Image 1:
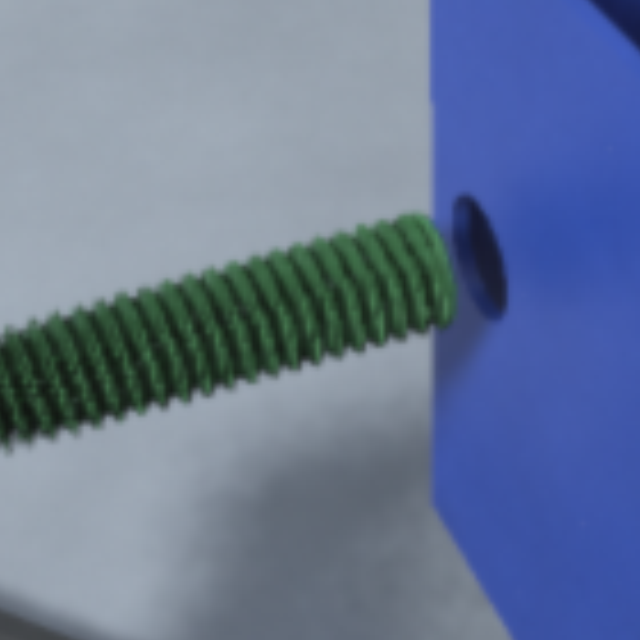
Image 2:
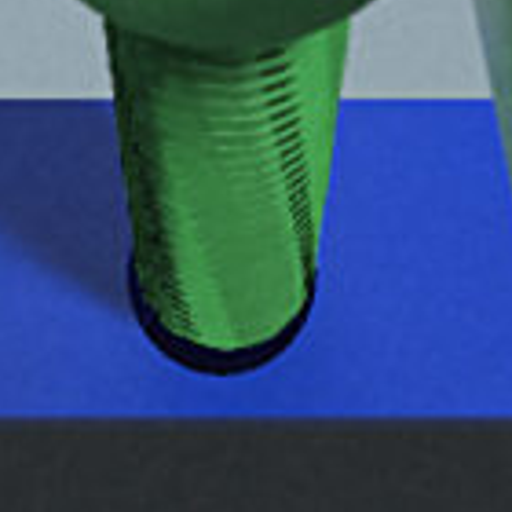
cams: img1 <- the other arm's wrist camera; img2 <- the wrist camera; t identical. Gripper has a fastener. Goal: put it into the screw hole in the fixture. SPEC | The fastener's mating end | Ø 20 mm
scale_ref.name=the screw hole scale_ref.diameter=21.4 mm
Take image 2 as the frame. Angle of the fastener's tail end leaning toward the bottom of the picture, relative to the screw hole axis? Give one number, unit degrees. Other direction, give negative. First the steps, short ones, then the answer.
Tip at (226, 253)
50 mm back along its center line: (226, 100)
If it were straight, that would be at (226, 100)
The difference has a component of 0.1 px toward the bottom of the picture
At about 11.51 px/mm, that's 0.1 / 11.51 = 0.0 mm
Its tail end leans asin(0.0 / 50) = 0° that way
So: 0
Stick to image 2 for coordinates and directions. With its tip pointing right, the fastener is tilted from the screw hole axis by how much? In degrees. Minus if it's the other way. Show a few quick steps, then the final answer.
Tip at (226, 253)
50 mm back along its center line: (226, 100)
If it were straight, that would be at (226, 100)
The difference has a component of 0.1 px right
At about 11.28 px/mm, that's 0.1 / 11.28 = 0.0 mm
Its tail end leans asin(0.0 / 50) = 0° that way
So: 0
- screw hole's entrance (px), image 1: (478, 258)
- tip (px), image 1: (434, 268)
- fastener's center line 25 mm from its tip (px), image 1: (287, 310)
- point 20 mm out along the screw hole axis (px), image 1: (363, 290)
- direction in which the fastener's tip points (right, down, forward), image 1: [0.94, -0.28, 0.21]
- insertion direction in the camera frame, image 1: [0.94, -0.28, 0.21]
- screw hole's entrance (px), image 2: (221, 270)
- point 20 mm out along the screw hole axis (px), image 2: (221, 219)
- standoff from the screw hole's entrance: 7.9 mm
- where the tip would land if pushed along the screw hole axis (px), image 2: (226, 272)
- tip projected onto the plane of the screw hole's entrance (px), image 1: (479, 256)
